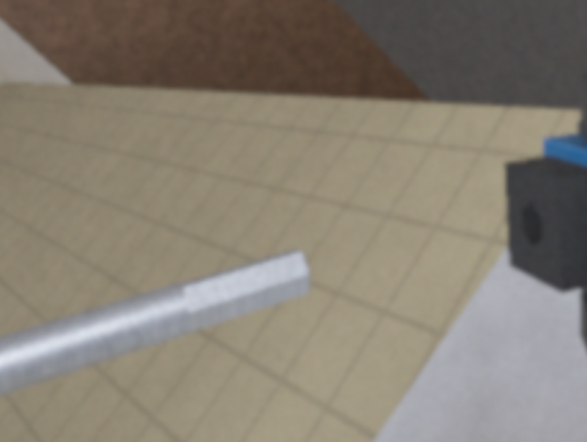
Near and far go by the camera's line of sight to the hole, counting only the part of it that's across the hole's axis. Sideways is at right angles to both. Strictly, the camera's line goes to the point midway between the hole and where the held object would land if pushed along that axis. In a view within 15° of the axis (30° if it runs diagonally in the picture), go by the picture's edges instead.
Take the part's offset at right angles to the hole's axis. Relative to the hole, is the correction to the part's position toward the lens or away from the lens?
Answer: Away from the lens

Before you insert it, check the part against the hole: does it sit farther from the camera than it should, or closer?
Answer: Closer

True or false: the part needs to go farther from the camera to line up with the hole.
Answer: True

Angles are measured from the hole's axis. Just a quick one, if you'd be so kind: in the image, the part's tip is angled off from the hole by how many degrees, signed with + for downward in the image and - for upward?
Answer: -6°
